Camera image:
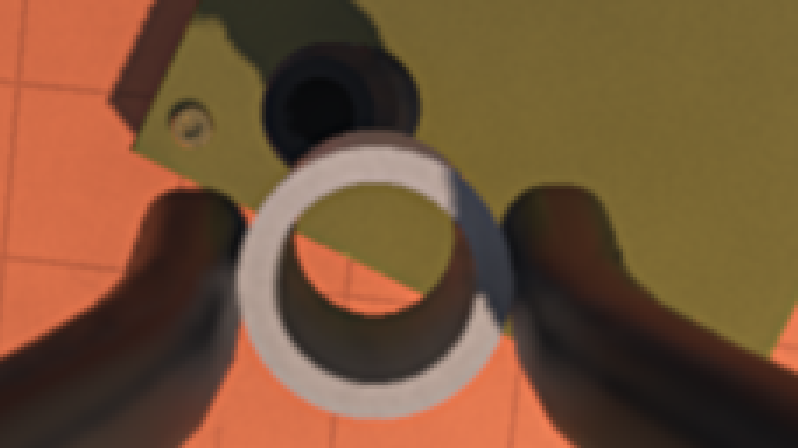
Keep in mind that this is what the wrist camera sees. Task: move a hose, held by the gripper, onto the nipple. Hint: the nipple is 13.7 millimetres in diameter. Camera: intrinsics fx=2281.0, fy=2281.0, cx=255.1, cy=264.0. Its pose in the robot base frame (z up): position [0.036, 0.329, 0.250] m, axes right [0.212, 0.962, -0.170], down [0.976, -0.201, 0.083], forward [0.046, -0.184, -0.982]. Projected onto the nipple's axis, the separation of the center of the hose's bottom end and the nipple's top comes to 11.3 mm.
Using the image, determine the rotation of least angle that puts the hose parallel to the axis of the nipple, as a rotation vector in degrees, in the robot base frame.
[7, -1, 0]
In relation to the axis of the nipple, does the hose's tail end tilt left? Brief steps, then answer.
Leading end at (374, 234)
30 mm back along its center line: (374, 262)
If it were straight, that would be at (327, 262)
The difference has a component of 46.5 px right
At about 13.01 px/mm, that's 46.5 / 13.01 = 3.6 mm
Its tail end leans asin(3.6 / 30) = 7° that way, so its leading end points left
=> No
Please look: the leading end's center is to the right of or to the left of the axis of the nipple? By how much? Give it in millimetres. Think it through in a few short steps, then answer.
Leading end at (374, 234), nipple at (319, 112)
Gap along the axis ≈ 11.3 mm
Pushed straight on, it lands at (388, 226)
Its miss has a component of 69.9 px right
Scale that way ≈ 10.53 px/mm
Offset = 69.9 / 10.53 = 6.6 mm
=> Right, 6.6 mm
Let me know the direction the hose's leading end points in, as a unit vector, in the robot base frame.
[-0.02, -0.12, -0.99]
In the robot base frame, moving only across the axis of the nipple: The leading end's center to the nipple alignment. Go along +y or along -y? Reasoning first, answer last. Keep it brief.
Move right ≈ -6.6 mm, along [0.22, 0.98, 0.00]
Move toward the bottom of the picture ≈ -10.7 mm, along [0.98, -0.22, 0.00]
y: -6.6 × 0.98 + -10.7 × -0.22 = -4.1 mm
=> -y
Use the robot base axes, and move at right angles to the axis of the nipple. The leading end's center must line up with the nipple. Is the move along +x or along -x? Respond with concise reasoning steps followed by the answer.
Move right ≈ -6.6 mm, along [0.22, 0.98, 0.00]
Move toward the bottom of the picture ≈ -10.7 mm, along [0.98, -0.22, 0.00]
x: -6.6 × 0.22 + -10.7 × 0.98 = -11.9 mm
=> -x
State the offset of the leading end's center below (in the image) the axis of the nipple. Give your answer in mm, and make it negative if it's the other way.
10.7
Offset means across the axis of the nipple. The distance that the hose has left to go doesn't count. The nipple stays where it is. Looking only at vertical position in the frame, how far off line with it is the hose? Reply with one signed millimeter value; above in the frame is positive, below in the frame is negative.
-10.7 mm
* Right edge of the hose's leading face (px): (479, 235)
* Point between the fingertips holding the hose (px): (374, 241)
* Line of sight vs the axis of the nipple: 8°
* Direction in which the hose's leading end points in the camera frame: [0.05, -0.08, 1.00]
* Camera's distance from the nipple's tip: 21.6 cm
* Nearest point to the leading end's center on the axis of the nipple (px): (301, 114)
